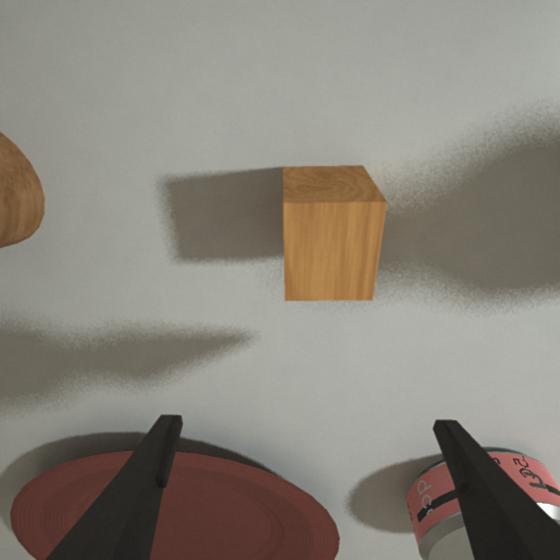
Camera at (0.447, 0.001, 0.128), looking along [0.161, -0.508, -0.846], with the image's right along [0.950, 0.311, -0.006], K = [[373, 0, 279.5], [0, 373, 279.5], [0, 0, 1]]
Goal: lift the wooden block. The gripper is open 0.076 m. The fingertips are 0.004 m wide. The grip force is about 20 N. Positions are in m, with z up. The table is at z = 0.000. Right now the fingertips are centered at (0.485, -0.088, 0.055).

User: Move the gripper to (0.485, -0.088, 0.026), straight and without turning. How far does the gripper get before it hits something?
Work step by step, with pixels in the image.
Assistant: Path of the gripper's tip: (308, 420) to (303, 354)
Height above the table: 0.055 m to 0.026 m
Nothing is in the way.
Answer: All the way
